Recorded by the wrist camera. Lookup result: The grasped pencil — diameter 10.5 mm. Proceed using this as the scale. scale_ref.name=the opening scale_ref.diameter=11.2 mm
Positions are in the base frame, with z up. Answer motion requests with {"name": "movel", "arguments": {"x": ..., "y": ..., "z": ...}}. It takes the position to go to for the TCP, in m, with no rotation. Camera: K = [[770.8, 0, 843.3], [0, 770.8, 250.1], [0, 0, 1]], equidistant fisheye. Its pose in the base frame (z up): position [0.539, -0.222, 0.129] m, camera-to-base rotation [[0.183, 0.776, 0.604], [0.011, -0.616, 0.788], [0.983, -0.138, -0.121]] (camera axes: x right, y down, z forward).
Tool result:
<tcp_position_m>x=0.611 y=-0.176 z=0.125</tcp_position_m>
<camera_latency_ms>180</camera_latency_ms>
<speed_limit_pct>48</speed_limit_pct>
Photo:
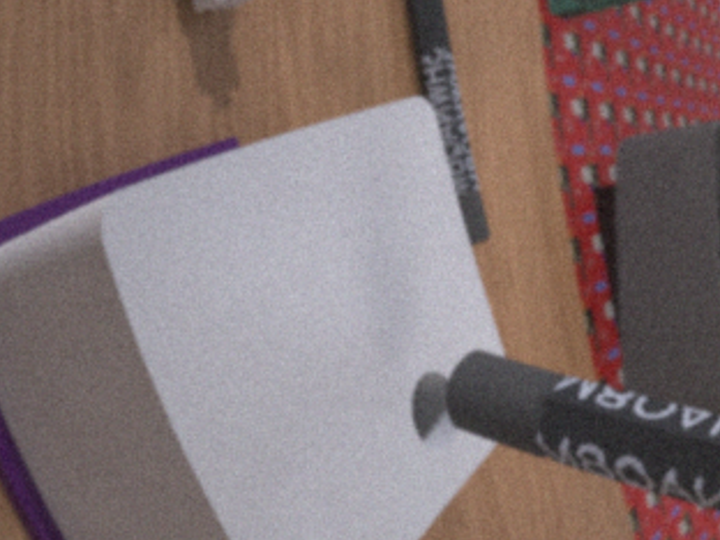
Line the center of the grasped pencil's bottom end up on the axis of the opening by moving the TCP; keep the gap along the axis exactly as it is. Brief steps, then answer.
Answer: Now at x=0.611 y=-0.176 z=0.125
Move by x=0.007 y=0.003 z=0.000
x: 0.611 + 0.007 = 0.618
y: -0.176 + 0.003 = -0.173
z: 0.125 + 0.000 = 0.125
Answer: {"name": "movel", "arguments": {"x": 0.618, "y": -0.173, "z": 0.125}}

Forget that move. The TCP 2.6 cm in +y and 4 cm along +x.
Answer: {"name": "movel", "arguments": {"x": 0.651, "y": -0.150, "z": 0.125}}
